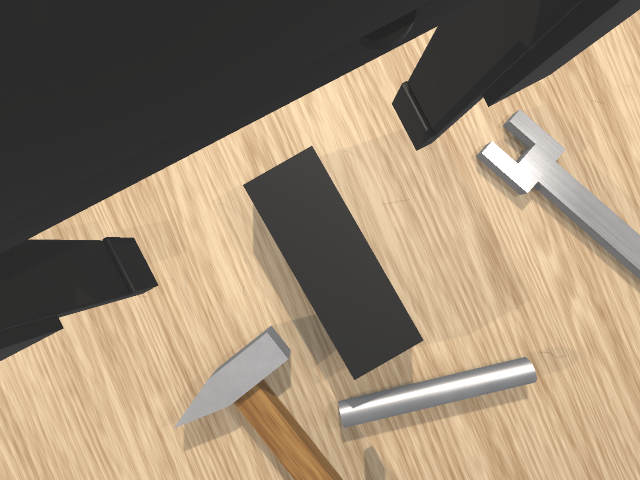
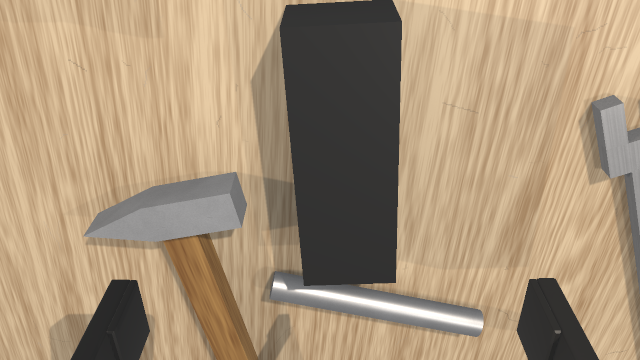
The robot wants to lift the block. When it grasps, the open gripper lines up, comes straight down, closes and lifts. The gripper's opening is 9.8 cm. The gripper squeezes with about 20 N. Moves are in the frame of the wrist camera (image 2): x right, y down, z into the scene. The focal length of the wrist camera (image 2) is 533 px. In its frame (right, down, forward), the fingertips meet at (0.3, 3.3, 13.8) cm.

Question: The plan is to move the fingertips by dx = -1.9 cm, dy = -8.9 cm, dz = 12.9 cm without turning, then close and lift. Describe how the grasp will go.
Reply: A finger hits the block on the way in.

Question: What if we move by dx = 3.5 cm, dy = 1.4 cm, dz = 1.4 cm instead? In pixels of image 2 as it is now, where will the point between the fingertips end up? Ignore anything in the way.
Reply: (452, 342)

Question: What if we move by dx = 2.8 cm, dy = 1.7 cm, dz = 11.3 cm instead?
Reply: (386, 285)
